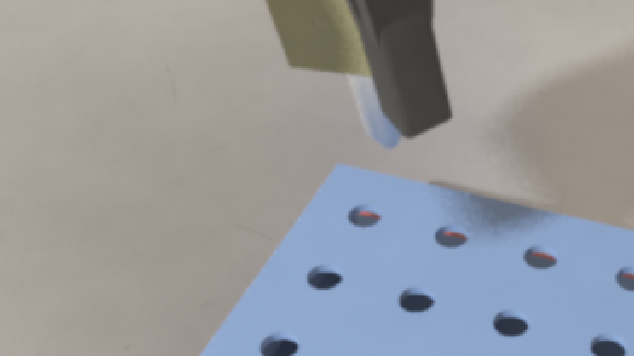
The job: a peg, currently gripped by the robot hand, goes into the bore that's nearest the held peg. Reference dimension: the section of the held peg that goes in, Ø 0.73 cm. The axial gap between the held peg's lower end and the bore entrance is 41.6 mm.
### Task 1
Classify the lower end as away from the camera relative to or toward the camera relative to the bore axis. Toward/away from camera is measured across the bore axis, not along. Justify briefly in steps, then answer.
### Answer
Lower end at [390, 143], bore at [416, 299]
Gap along the axis ≈ 41.6 mm
Pushed straight in, it lands at [407, 309]
Its miss has a component of 9.0 px toward the camera
Scale that way ≈ 3.52 px/mm
Offset = 9.0 / 3.52 = 2.6 mm
Answer: Toward
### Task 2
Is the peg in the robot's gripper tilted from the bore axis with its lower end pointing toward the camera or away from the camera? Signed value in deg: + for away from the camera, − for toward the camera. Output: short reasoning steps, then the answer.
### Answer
If it were straight, the peg would be seen about 53° from end-on
It's seen about 51° from end-on
Its top leans 53 - 51 = 2° toward the camera, so its lower end points away from the camera
Answer: 2
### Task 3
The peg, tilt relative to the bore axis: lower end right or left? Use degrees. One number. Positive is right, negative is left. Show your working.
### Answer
Lower end at [390, 143]
20 mm back along its center line: [362, 45]
If it were straight, that would be at [380, 40]
The difference has a component of 18.3 px left
At about 6.44 px/mm, that's 18.3 / 6.44 = 2.8 mm
Its top leans asin(2.8 / 20) = 8° that way, so its lower end points right
Answer: 8
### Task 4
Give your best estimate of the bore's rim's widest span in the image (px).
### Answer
37 px
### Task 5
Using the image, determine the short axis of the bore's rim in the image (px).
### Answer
26 px
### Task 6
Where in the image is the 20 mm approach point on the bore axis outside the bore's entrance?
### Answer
[410, 226]
